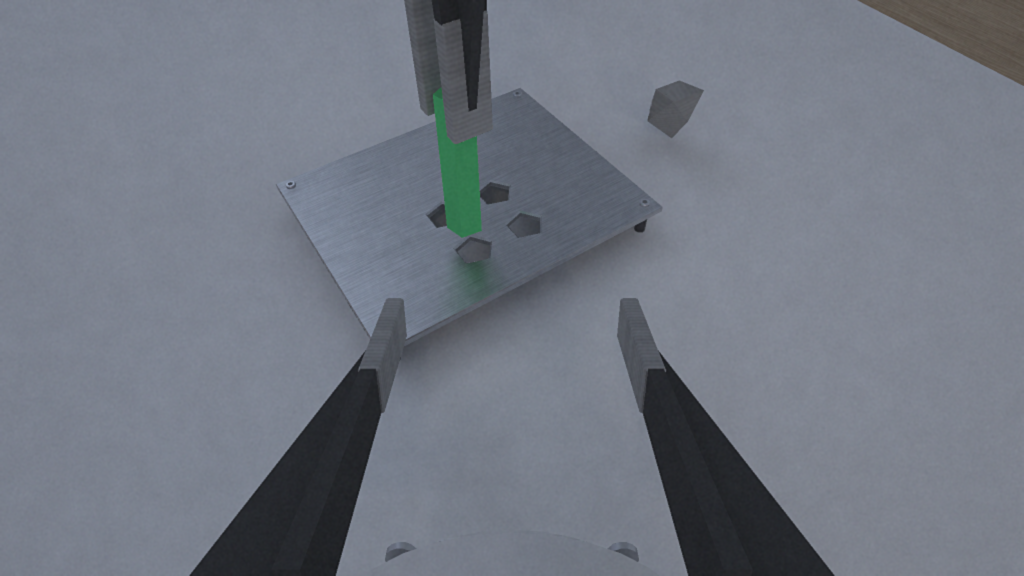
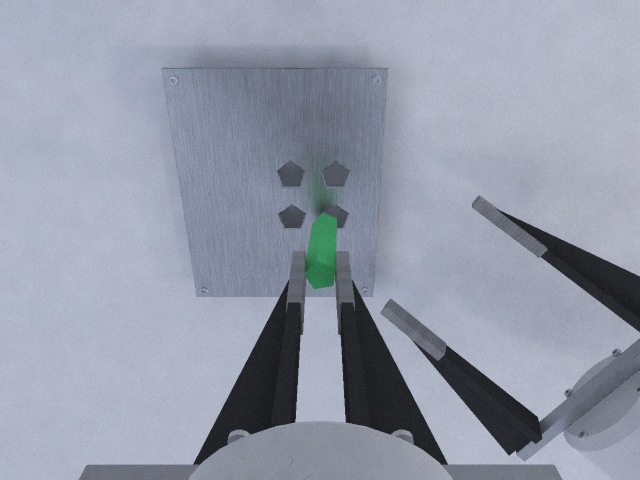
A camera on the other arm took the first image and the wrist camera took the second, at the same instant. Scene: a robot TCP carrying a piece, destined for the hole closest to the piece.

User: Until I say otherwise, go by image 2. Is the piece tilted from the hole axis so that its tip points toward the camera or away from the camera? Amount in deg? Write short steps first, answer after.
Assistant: If it were straight, the piece would be seen about 25° from end-on
It's seen about 22° from end-on
Its tail end leans 25 - 22 = 3° toward the camera, so its tip points away from the camera
So: away, 3 degrees
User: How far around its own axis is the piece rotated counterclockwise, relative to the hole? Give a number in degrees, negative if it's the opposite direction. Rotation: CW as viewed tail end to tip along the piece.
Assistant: 13
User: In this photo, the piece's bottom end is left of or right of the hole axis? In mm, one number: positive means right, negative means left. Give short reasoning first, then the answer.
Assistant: Tip at (325, 224), hole at (335, 218)
Gap along the axis ≈ 8.7 mm
Pushed straight in, it lands at (325, 218)
Its miss has a component of 9.6 px left
Scale that way ≈ 1.78 px/mm
Offset = 9.6 / 1.78 = 5.4 mm
So: -5.4
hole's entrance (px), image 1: (474, 248)
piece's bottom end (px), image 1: (465, 225)
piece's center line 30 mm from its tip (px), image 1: (460, 162)
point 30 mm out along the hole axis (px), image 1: (468, 192)
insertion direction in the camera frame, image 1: [0.02, 0.63, 0.78]
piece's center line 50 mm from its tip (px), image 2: (321, 267)
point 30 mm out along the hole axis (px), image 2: (336, 242)
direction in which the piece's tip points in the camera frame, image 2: [0.05, -0.41, 0.91]
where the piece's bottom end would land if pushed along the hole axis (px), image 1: (467, 240)
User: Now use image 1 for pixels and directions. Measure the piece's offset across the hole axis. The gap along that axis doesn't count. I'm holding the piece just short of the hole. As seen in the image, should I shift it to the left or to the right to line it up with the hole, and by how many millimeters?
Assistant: To the right, 2.4 mm
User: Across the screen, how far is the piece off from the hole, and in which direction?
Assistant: 2.4 mm to the left
